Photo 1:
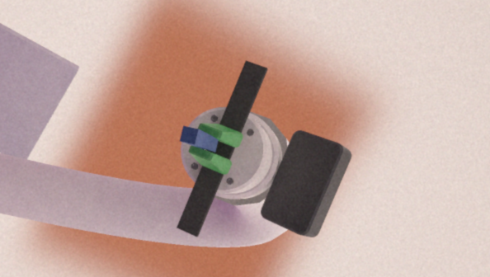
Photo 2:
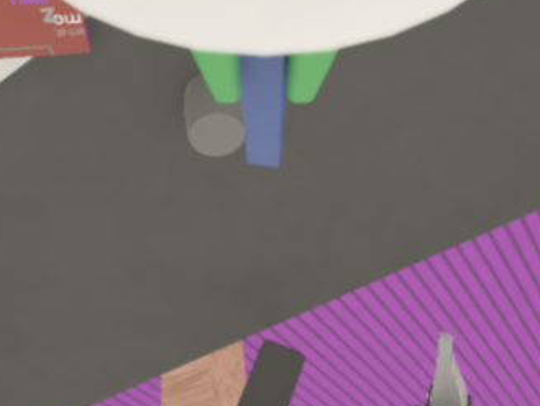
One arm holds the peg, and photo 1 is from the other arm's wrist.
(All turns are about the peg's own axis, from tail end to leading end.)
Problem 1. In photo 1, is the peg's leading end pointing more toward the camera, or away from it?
toward
